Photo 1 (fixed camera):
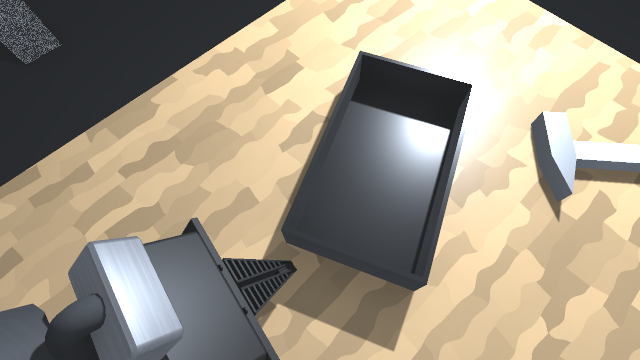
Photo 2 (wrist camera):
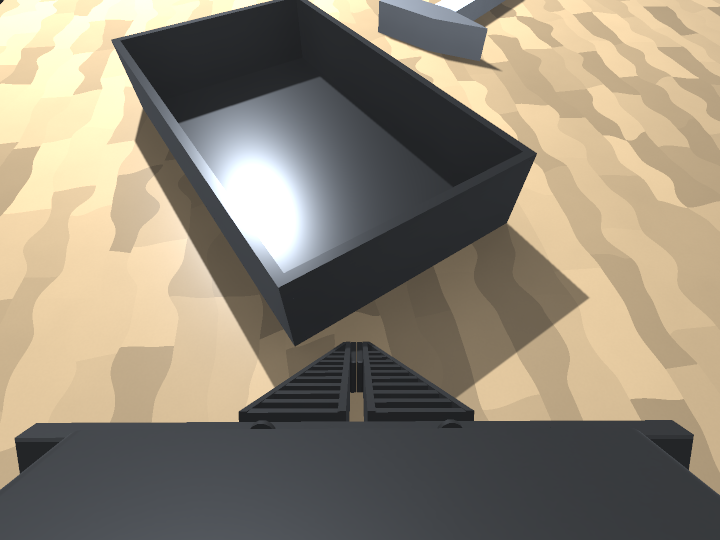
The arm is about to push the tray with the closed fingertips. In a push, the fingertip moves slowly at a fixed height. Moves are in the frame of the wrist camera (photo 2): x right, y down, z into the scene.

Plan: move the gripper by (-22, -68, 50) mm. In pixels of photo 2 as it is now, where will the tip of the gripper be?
(312, 192)

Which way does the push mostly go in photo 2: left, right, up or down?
up

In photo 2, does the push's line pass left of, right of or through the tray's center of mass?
Through it

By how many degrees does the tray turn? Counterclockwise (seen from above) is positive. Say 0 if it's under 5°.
0
